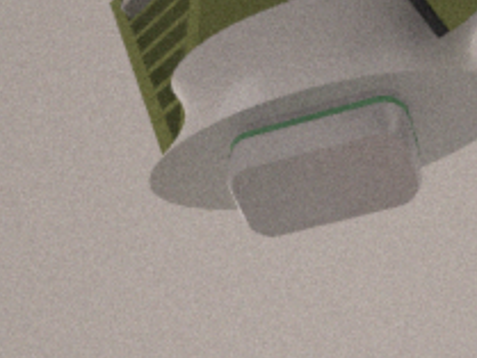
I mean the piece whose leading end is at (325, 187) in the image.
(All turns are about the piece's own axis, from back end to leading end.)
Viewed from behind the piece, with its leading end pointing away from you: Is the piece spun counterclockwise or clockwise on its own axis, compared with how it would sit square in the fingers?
counterclockwise
